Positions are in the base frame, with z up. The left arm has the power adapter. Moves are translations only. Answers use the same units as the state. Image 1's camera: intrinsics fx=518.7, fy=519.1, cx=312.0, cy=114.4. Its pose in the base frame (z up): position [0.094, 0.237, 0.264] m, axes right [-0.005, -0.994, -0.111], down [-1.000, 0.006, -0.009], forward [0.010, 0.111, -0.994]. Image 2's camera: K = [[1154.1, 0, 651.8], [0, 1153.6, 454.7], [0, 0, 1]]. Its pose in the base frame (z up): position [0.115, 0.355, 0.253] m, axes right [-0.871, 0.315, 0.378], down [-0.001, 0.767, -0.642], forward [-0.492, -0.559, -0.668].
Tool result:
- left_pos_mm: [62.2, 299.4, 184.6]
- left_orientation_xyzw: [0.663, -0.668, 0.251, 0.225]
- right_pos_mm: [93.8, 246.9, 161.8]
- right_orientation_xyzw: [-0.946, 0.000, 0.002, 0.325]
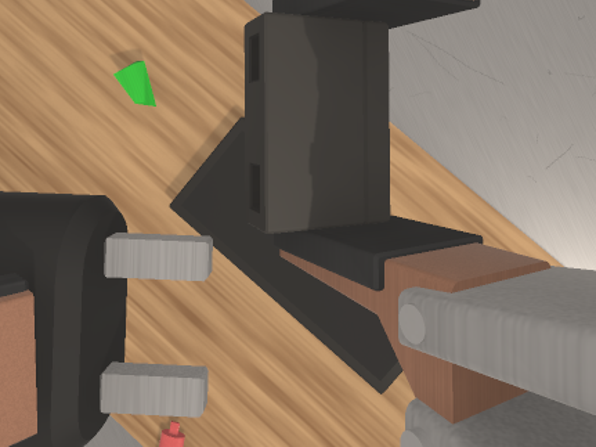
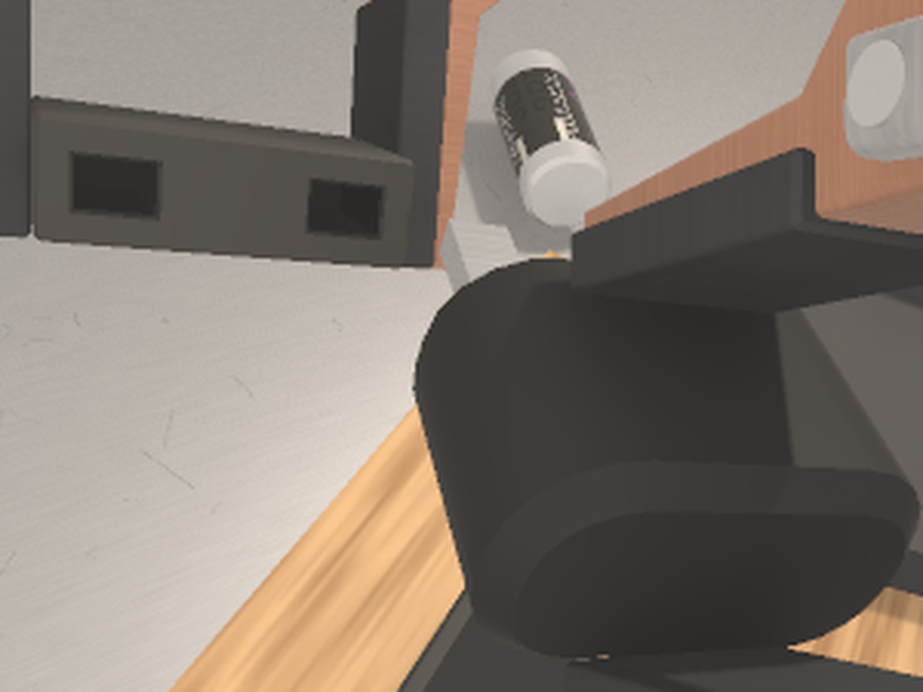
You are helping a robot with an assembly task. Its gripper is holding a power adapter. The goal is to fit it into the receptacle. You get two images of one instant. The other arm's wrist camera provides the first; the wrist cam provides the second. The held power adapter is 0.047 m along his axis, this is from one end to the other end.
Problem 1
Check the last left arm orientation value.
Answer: [0.663, -0.668, 0.251, 0.225]
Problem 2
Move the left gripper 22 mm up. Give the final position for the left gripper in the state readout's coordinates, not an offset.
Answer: [62.2, 299.4, 206.6]
